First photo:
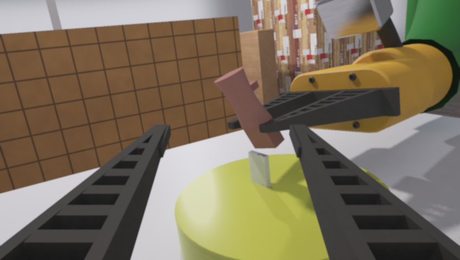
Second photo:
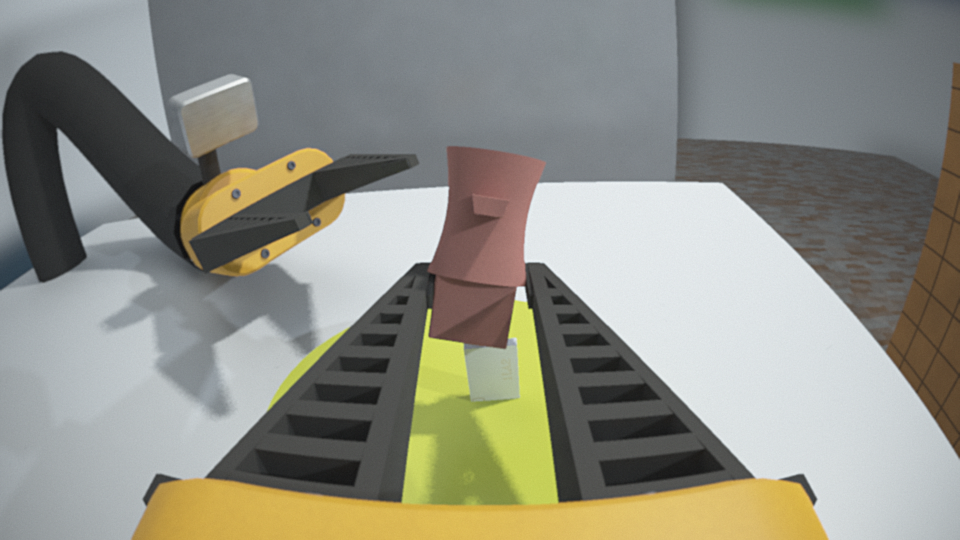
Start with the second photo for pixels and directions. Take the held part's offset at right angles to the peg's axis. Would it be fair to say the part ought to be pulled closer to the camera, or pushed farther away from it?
pushed
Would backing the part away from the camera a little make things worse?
No
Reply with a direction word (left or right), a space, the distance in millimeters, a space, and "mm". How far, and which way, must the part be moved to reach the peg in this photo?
right 6 mm
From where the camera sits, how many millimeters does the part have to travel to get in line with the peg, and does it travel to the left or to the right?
6 mm, to the right
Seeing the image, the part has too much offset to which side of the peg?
The left
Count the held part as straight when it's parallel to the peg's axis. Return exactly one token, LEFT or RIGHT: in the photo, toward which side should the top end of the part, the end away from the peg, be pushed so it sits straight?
LEFT
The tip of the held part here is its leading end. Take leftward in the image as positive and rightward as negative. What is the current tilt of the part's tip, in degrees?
15.2°
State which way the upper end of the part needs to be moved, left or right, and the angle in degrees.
Left, 15.2 degrees
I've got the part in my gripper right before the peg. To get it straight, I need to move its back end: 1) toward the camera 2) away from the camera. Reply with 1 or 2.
1
